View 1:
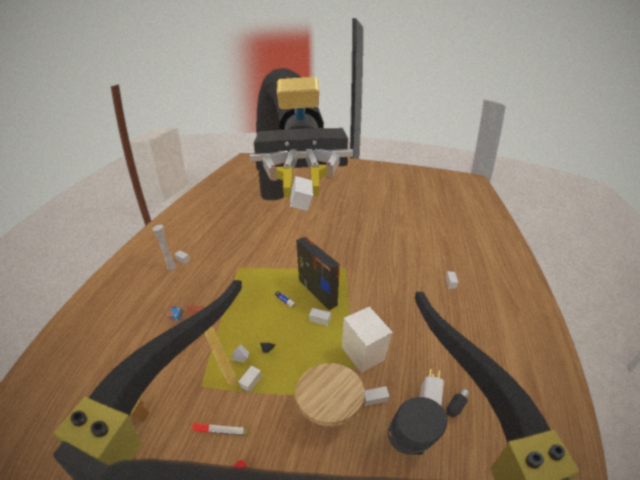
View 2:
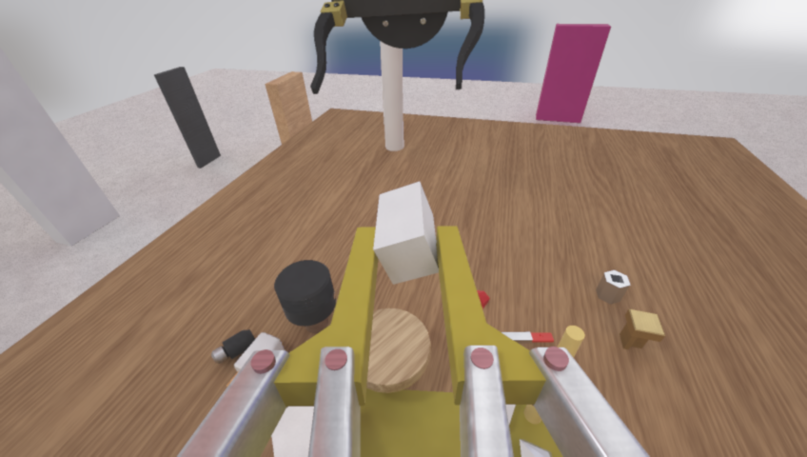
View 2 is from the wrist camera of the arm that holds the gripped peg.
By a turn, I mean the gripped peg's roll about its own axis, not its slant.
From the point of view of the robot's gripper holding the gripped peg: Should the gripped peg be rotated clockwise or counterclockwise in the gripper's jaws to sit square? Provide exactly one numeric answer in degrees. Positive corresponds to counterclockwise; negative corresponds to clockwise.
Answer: -20
